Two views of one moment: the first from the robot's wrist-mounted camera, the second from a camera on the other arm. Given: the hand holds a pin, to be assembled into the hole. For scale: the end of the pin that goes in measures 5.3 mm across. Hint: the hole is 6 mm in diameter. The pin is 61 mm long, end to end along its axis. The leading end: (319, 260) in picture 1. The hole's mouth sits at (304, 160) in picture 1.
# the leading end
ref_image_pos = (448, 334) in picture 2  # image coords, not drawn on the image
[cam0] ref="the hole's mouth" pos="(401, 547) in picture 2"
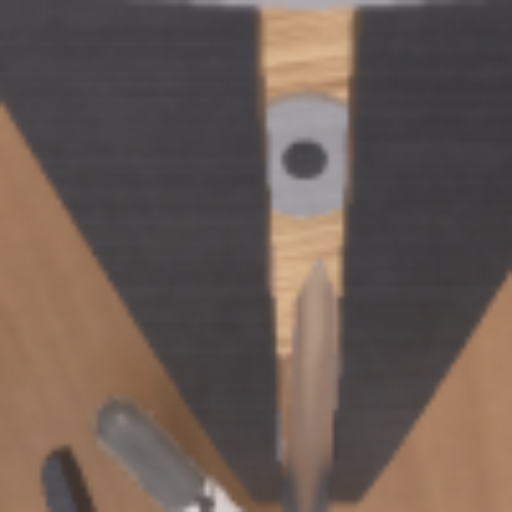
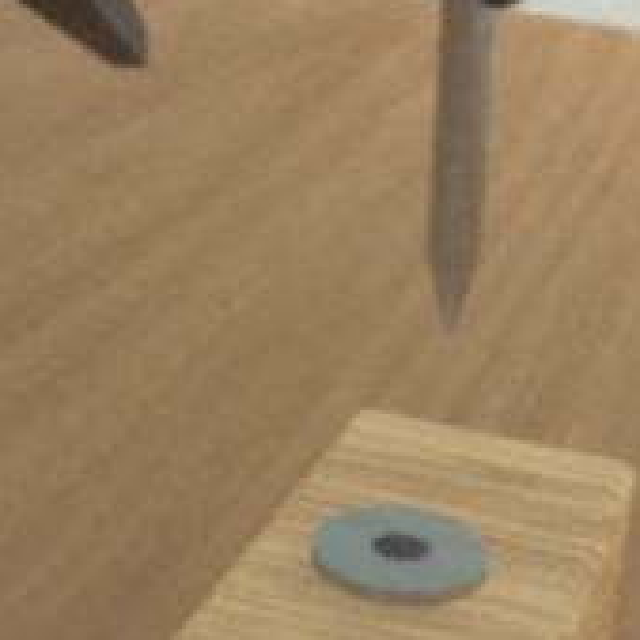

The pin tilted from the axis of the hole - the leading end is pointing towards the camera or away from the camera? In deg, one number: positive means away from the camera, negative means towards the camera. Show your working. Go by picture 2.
If it were straight, the pin would be seen about 70° from end-on
It's seen about 71° from end-on
Its tail end leans 71 - 70 = 1° away from the camera, so its leading end points towards the camera
Answer: -1
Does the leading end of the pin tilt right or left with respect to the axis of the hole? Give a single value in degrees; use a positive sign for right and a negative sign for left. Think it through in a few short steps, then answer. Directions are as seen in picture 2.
Leading end at (448, 334)
30 mm back along its center line: (468, 23)
If it were straight, that would be at (487, 27)
The difference has a component of 19.6 px left
At about 11.06 px/mm, that's 19.6 / 11.06 = 1.8 mm
Its tail end leans asin(1.8 / 30) = 3° that way, so its leading end points right
Answer: 3
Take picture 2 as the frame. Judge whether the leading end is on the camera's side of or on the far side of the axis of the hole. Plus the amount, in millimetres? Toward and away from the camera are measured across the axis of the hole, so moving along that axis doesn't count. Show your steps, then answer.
Picture 2: leading end at (448, 334), hole at (401, 547)
Picture 1: leading end at (319, 260), hole at (304, 160)
Let g be the gap along the axis, d the offset away from picture 2's camera, and s the offset to the right in picture 2
s ≈ 1.9 mm
In picture 2 it looks 20.7 mm out along the axis: 0.89 g + 0.46 d = 20.7
In picture 1 it looks 11.4 mm out along the axis: 0.58 g - 0.77 d - 0.27 s = 11.4
Solving: g = 22.5 mm, d = 1.5 mm
Answer: 1.5 mm to the far side
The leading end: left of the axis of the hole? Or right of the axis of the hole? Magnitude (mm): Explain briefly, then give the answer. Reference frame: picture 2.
Leading end at (448, 334), hole at (401, 547)
Gap along the axis ≈ 22.5 mm
Pushed straight in, it lands at (421, 542)
Its miss has a component of 19.3 px right
Scale that way ≈ 10.07 px/mm
Offset = 19.3 / 10.07 = 1.9 mm
Answer: 1.9 mm right
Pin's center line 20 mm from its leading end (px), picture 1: (313, 376)
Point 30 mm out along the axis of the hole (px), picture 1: (311, 317)
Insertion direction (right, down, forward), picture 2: [-0.13, 0.93, 0.34]
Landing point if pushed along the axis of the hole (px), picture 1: (314, 145)
